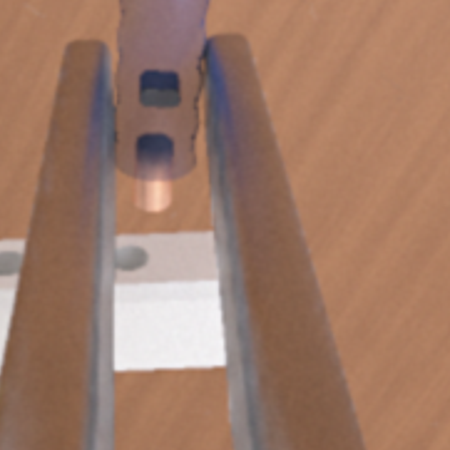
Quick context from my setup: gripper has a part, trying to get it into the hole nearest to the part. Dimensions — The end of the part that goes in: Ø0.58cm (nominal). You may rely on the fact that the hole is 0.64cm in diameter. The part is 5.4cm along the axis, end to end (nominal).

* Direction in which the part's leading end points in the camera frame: [-0.06, 0.89, 0.45]
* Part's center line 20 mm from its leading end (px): [158, 86]
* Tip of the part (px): [151, 201]
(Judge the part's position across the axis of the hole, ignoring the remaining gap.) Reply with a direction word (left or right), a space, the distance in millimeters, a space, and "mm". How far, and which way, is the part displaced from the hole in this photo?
right 4.0 mm
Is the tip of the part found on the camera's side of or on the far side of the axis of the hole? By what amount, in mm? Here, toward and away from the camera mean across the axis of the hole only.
0.3 mm to the camera's side
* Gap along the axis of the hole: 11.1 mm
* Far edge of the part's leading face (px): [150, 191]
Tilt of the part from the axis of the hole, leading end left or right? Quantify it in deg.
5° left
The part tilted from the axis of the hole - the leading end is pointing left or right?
Left
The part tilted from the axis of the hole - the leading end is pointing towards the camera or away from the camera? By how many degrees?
3° towards
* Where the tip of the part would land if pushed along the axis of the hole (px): [154, 257]
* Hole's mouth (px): [129, 257]
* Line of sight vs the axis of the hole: 51°
